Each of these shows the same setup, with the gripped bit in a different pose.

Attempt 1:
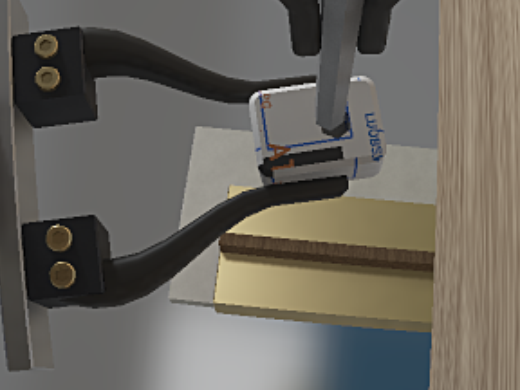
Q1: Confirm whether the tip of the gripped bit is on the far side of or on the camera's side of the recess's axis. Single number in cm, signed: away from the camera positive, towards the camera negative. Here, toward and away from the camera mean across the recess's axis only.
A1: -0.16

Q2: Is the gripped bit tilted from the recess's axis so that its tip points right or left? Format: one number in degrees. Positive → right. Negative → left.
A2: -1

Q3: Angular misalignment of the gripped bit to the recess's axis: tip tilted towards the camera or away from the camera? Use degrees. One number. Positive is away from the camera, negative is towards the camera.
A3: 0

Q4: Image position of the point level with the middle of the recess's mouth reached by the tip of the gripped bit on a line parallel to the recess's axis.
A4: x=328, y=129

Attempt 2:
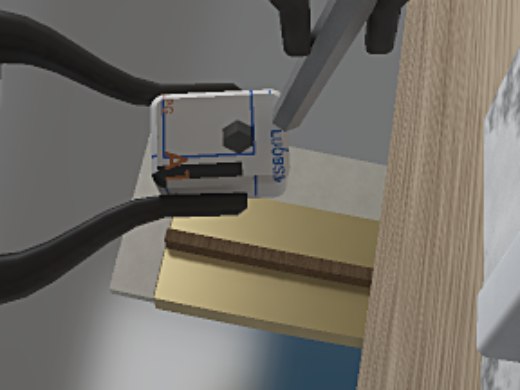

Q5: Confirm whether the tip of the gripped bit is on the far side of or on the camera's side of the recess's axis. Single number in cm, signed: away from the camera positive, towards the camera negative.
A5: 0.43

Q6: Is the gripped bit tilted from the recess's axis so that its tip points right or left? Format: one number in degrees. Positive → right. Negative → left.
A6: -8

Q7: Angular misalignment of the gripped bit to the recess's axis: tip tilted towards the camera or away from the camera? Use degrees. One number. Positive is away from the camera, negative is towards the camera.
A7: 0

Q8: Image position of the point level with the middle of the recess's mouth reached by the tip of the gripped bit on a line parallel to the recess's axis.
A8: x=285, y=118

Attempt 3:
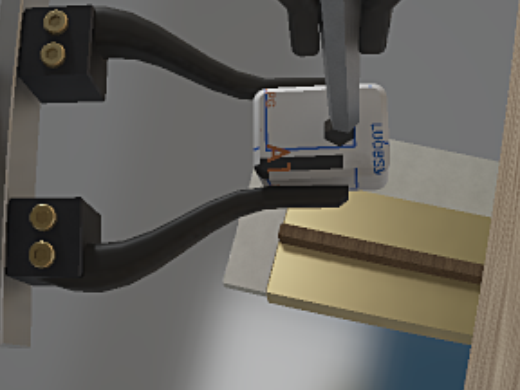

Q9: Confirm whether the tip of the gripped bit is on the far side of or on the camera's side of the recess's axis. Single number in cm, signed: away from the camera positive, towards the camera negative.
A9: 0.16

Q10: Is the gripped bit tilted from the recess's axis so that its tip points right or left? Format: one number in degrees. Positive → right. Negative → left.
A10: -1

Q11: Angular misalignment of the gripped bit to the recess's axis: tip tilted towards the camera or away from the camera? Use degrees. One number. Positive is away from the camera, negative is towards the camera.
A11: -1

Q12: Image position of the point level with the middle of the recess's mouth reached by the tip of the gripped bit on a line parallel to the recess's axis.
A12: x=344, y=122

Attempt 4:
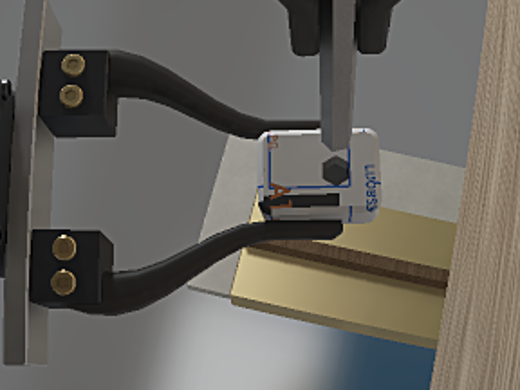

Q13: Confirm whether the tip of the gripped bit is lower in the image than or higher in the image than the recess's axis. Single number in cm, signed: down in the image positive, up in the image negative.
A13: -0.15

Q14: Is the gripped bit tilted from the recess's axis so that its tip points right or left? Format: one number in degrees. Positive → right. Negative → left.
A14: 0

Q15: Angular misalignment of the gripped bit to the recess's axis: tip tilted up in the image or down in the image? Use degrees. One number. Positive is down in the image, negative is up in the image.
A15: 7

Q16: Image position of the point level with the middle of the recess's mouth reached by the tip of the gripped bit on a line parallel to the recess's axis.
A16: x=335, y=164
